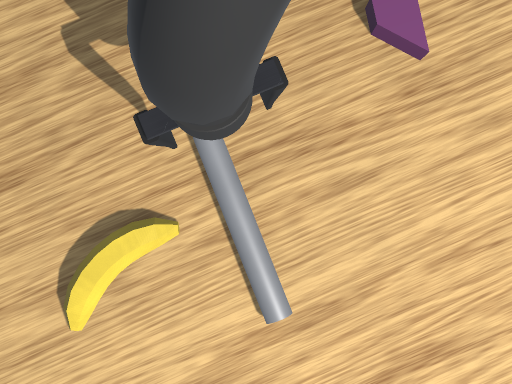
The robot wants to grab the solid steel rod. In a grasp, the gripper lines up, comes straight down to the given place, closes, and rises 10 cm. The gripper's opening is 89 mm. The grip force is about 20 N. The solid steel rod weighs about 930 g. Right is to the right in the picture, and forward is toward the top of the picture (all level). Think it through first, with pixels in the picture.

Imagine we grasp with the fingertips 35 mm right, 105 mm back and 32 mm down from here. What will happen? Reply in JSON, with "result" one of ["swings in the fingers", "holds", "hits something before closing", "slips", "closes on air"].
Open fingertips: (213, 248) and (297, 213)
Their height above the table: 22 mm
Way in: clear.
The fingers overlap it by 5 mm from their tips.
They meet a corner or a slope.
That's too steep for friction to hold.
Answer: {"result": "slips"}
